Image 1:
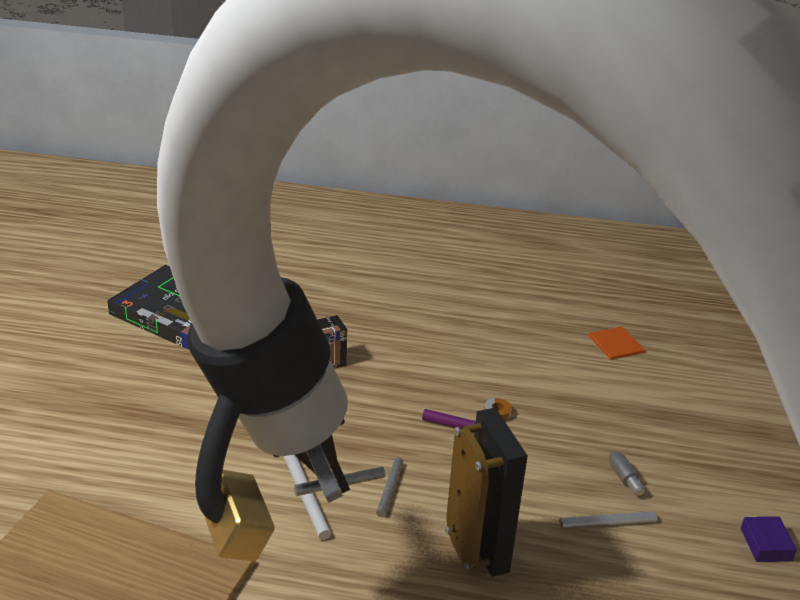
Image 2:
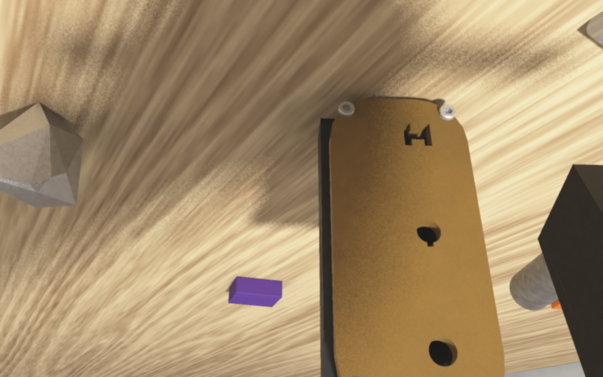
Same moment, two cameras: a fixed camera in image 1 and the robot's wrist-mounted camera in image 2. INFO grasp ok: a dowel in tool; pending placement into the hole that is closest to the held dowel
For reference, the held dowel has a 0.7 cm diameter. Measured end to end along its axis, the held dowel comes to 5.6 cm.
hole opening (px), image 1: [463, 455]
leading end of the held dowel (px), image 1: [383, 472]
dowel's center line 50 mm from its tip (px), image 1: [305, 488]
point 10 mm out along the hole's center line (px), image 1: [449, 458]
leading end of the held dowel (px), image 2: [529, 290]
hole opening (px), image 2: [443, 351]
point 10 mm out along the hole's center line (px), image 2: [454, 343]
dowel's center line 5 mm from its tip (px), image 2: [542, 281]
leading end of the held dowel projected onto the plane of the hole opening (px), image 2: [443, 351]
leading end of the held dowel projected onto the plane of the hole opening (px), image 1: [463, 455]
